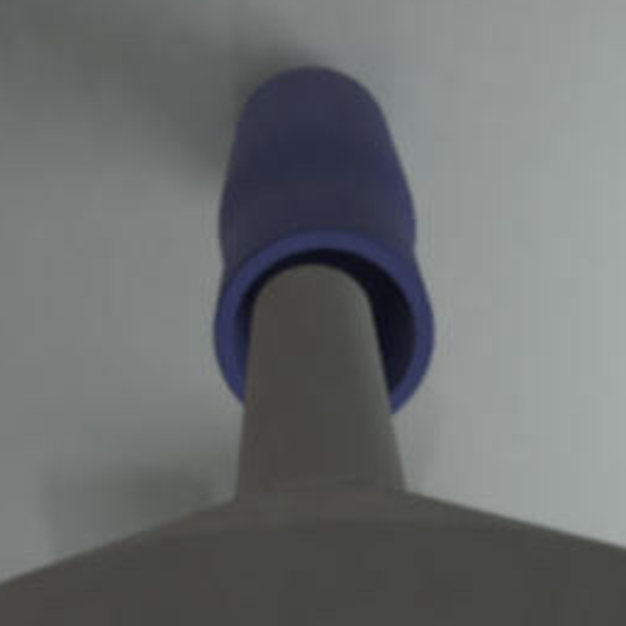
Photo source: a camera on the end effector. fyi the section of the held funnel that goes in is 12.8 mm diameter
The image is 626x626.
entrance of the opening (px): [323, 336]
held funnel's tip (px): [311, 317]
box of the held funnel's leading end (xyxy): [253, 265, 369, 366]
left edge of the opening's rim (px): [232, 340]
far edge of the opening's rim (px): [328, 421]
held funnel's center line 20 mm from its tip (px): [318, 447]
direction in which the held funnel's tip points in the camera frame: [0.01, -0.45, 0.89]
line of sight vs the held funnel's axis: 30°
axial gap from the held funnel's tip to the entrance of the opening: 0.026 m
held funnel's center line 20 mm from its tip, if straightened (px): [314, 399]
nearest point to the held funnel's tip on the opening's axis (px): [329, 427]

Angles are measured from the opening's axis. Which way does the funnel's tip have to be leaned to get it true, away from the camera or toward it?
Away

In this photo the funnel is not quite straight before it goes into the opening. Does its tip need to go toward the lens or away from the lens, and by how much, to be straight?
Away from the lens, 12°

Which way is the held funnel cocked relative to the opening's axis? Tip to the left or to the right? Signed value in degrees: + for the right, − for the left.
0

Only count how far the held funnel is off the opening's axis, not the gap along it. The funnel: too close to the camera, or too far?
Too close
